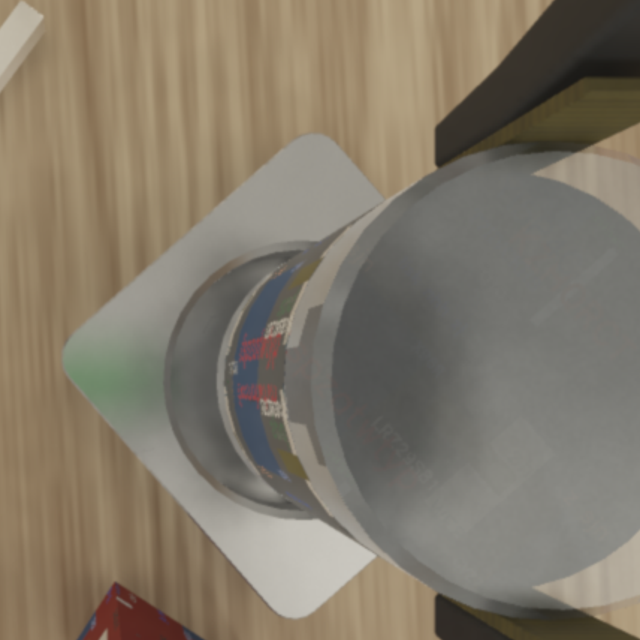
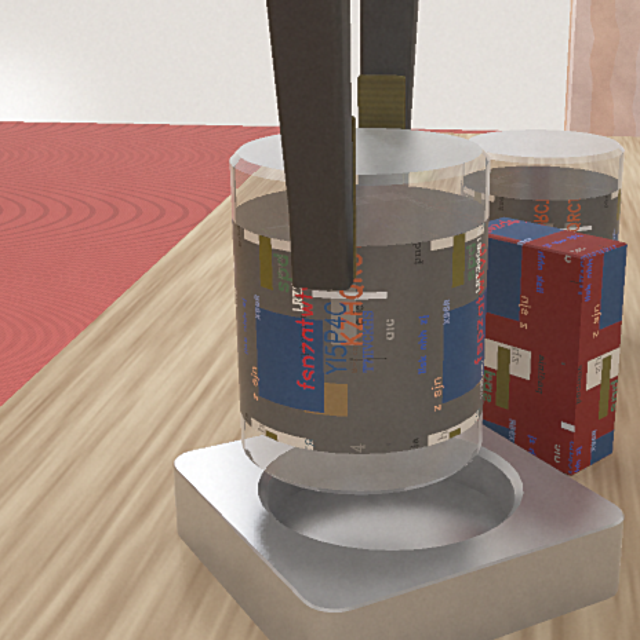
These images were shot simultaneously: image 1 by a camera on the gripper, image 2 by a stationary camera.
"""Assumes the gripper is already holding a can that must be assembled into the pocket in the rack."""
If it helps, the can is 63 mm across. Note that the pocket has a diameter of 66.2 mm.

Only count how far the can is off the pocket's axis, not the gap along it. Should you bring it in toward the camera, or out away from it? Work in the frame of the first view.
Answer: In toward the camera
